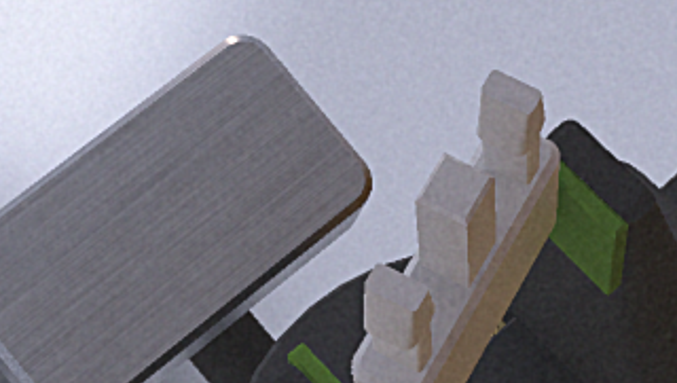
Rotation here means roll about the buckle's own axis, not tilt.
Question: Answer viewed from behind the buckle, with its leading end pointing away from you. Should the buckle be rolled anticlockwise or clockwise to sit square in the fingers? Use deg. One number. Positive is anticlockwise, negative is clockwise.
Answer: 19
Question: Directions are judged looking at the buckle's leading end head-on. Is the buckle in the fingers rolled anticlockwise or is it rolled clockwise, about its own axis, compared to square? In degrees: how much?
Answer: Anticlockwise, 19°
